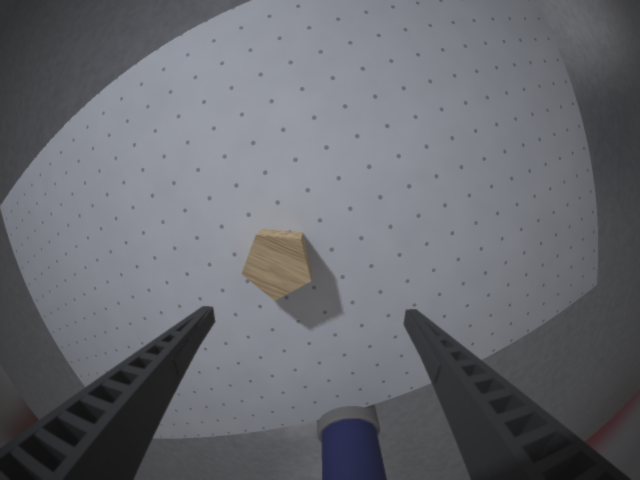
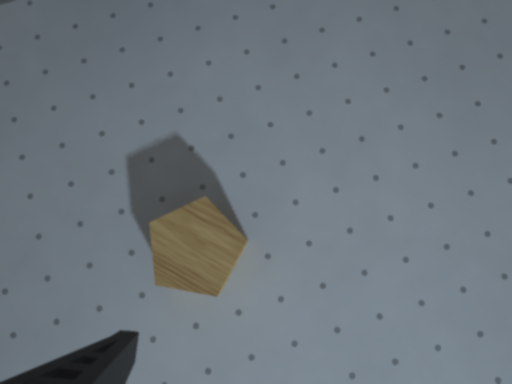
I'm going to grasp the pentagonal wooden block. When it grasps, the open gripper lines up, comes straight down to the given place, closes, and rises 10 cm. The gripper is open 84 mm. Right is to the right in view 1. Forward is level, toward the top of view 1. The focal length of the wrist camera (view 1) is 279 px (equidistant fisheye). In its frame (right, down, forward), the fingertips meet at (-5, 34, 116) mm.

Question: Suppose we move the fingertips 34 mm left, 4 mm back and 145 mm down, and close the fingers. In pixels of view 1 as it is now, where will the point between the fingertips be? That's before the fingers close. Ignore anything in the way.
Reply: (277, 243)

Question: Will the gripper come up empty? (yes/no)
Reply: no
